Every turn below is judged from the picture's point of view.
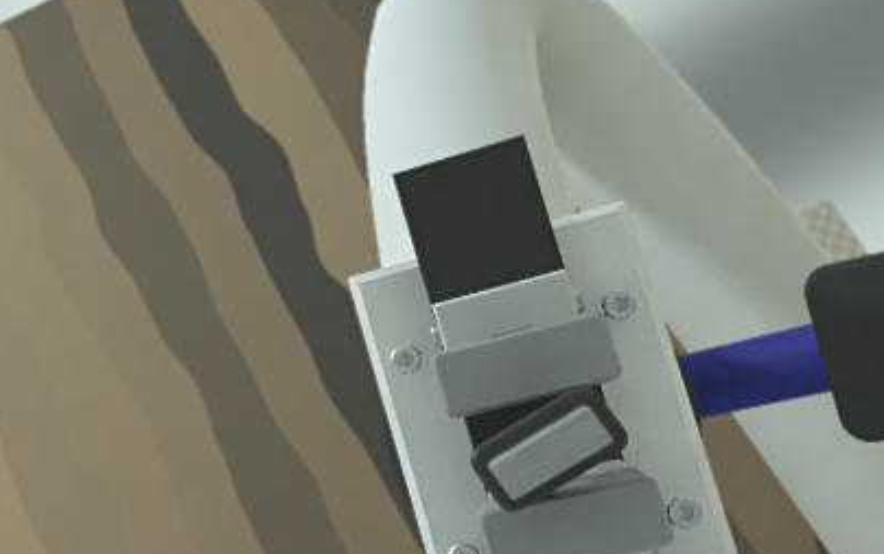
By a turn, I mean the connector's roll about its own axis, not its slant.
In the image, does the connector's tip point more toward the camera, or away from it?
Toward
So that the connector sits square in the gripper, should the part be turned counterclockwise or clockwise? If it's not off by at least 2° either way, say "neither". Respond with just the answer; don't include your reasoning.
Clockwise
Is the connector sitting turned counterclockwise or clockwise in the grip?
Counterclockwise
